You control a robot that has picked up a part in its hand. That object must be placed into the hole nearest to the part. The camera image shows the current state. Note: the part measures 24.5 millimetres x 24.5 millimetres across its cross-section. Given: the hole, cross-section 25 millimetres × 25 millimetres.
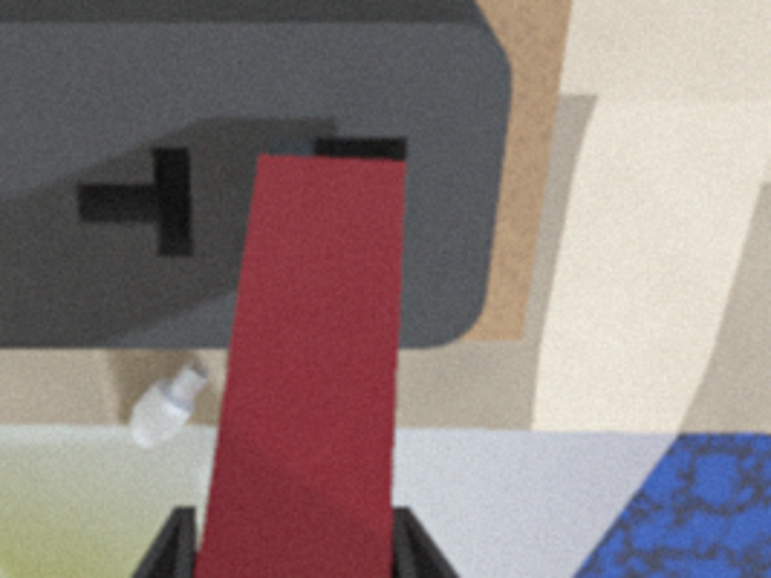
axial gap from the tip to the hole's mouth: 15.0 mm
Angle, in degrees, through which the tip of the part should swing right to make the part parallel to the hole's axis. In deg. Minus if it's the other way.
-8
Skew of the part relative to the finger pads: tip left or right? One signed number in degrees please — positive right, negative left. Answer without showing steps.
5
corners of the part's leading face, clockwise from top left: (264, 156), (400, 162), (390, 269), (265, 262)
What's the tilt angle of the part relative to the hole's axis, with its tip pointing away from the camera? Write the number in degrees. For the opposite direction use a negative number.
-15
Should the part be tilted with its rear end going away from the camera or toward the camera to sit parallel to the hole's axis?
toward
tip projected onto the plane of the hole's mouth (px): (326, 183)
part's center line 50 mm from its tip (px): (310, 424)
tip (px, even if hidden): (329, 215)
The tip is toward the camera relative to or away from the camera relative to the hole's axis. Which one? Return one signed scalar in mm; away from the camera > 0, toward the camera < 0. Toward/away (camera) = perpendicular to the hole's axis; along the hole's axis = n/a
-4.2
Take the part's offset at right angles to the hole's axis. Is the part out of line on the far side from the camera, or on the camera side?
On the camera side, 4.2 mm.
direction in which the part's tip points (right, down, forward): [0.09, -0.80, 0.59]
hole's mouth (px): (336, 203)
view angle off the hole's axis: 22°
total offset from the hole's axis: 4.4 mm
